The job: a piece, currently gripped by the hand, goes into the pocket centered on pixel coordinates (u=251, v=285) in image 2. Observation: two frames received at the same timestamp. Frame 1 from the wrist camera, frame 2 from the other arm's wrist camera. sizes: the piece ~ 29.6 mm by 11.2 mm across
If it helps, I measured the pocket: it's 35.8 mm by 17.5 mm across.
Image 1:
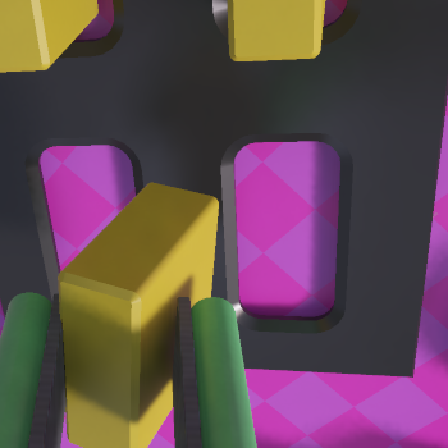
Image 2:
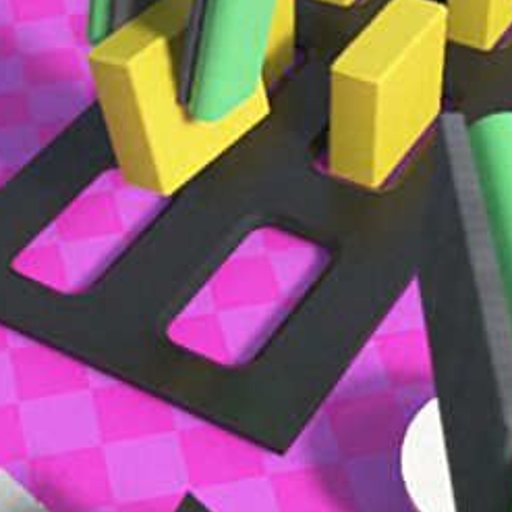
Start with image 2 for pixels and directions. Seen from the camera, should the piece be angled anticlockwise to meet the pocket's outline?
Yes
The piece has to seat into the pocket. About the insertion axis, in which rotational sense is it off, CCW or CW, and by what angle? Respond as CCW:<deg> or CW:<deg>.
CW:7
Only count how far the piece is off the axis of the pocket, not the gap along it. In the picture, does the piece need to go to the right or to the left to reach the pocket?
It needs to go to the right.
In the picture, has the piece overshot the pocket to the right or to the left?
It has overshot to the left.
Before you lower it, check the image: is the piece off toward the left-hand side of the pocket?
Yes
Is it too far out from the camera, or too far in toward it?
Too far out from the camera, 13.5 mm.
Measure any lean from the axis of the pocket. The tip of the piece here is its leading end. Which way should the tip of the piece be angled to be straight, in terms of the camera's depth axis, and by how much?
Away from the camera, 8°
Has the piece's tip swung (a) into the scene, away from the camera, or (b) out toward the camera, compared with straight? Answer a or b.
b
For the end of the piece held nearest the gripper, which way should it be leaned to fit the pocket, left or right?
right
